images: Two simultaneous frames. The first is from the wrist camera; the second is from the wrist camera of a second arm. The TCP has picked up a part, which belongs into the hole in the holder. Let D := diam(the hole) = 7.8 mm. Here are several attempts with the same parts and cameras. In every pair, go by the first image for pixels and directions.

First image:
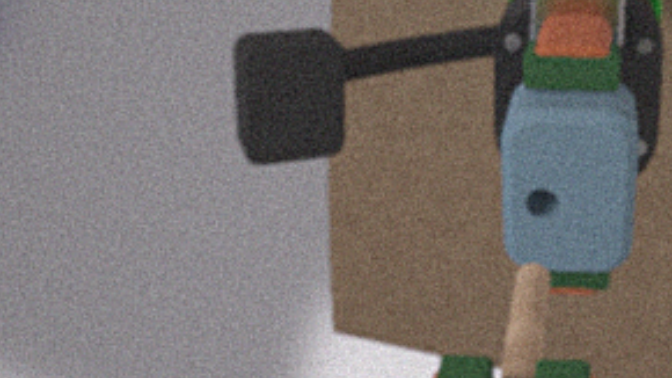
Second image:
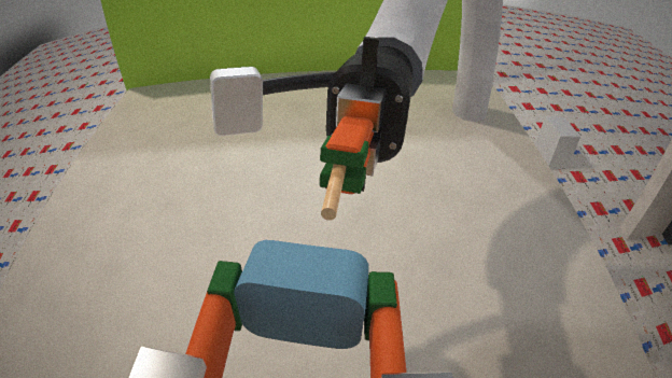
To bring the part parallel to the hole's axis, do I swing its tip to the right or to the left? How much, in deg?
left, 0.4°
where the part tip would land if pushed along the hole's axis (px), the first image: (542, 208)

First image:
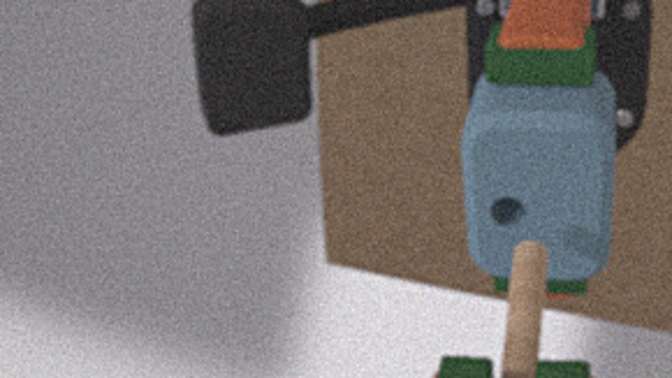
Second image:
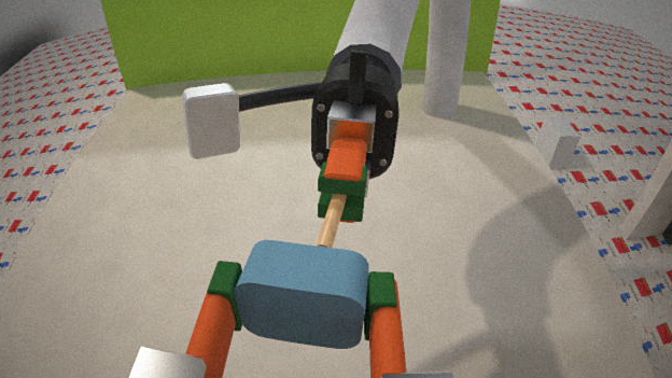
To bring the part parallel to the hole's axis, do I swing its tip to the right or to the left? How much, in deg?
right, 0.5°
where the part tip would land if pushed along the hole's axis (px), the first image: (535, 219)

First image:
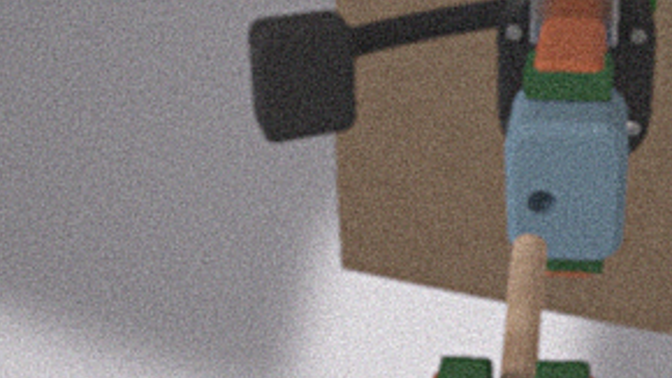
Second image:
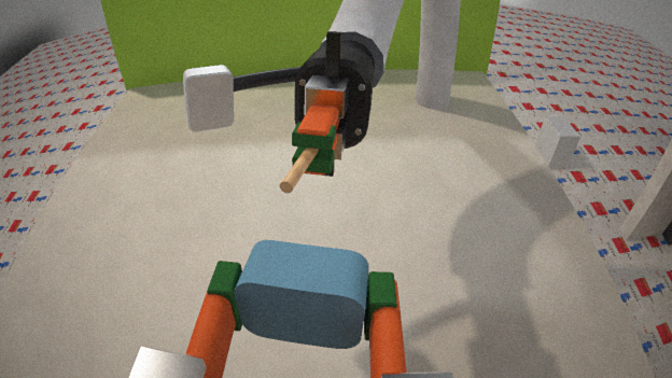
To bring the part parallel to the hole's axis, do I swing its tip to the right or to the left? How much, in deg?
right, 1.1°
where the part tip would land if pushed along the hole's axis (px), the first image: (545, 130)

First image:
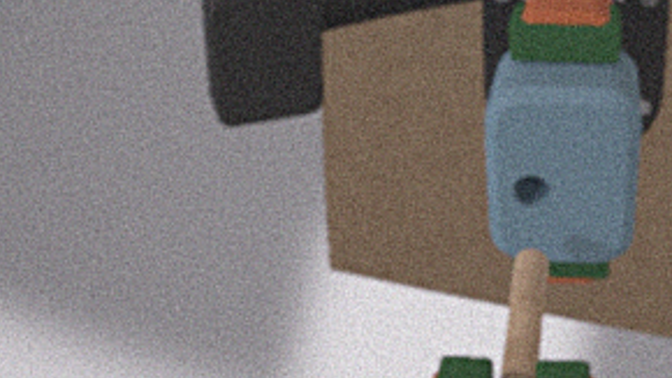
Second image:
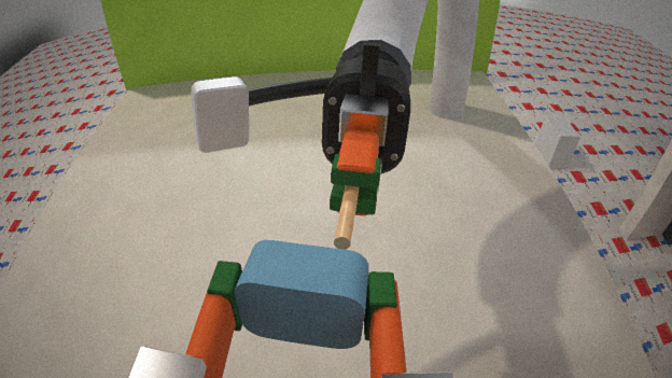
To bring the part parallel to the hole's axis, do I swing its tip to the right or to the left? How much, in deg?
0.0°
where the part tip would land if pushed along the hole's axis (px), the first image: (536, 227)

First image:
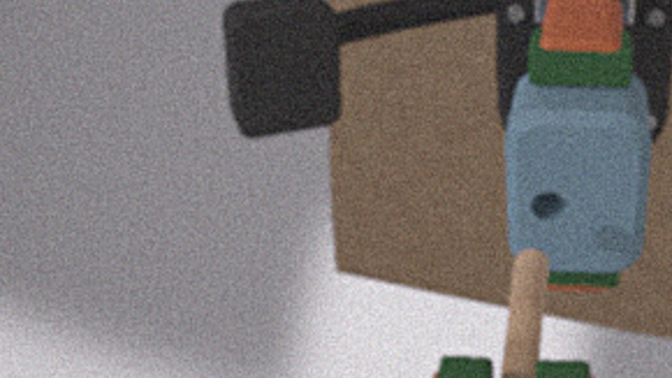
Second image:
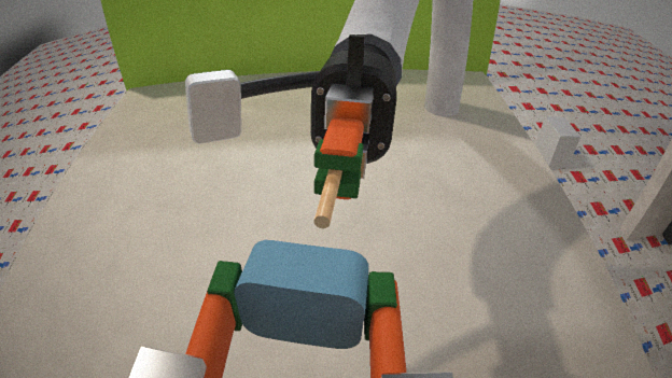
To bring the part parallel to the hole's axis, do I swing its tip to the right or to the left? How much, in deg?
0.0°
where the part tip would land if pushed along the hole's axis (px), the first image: (538, 205)
